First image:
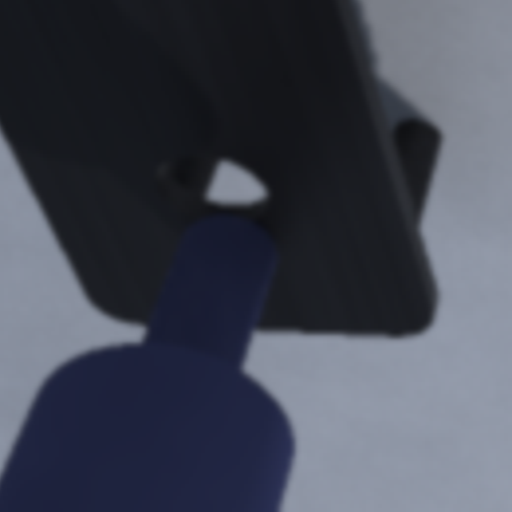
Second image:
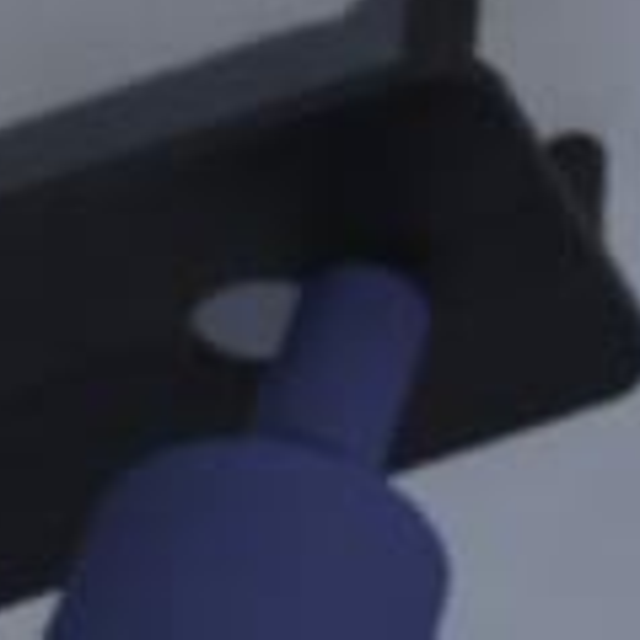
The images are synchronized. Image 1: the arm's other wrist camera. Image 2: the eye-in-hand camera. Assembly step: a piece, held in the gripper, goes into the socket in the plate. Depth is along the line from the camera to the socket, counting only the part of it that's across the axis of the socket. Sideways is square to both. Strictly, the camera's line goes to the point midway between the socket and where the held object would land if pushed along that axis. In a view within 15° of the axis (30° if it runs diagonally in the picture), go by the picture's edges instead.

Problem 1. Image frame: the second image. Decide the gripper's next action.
Swing the piece's back end 10.1° to the right, pivoting on its tip. Move the piece 6 mm to the left and 4 mm away from the viewer. Then slide it straight in.
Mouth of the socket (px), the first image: (211, 191)
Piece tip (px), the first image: (230, 248)
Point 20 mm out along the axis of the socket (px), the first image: (119, 429)
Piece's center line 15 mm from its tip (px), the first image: (174, 404)
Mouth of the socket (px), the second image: (263, 334)
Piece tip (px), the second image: (364, 308)
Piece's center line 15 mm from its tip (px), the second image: (287, 520)
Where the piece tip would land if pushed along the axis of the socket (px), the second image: (365, 298)
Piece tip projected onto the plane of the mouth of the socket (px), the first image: (233, 240)

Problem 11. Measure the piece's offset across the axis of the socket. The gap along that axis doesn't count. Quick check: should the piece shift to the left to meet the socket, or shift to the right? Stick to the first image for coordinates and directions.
It should shift to the left.

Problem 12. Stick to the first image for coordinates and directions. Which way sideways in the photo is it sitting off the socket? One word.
right
